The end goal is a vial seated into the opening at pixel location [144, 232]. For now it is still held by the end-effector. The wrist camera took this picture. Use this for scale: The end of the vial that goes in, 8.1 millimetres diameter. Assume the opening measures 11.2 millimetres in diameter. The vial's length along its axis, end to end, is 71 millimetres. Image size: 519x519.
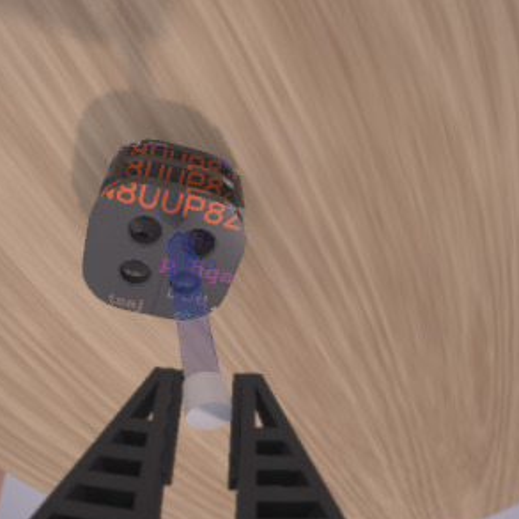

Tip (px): (178, 234)
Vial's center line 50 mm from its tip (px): (196, 343)
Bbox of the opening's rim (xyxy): [128, 218, 161, 245]
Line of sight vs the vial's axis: 31 degrees
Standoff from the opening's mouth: 2.8 mm
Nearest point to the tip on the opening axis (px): (143, 236)
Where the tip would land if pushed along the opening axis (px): (178, 229)
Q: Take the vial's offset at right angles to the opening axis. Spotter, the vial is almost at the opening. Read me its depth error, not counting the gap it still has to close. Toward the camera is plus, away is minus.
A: +2.8 mm
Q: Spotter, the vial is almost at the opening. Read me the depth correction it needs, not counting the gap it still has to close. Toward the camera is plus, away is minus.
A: -2.8 mm
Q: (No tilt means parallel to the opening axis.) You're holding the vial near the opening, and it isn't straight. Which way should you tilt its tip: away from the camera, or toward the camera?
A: toward
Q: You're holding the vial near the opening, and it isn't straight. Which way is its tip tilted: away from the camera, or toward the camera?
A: away
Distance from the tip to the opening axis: 11.4 mm
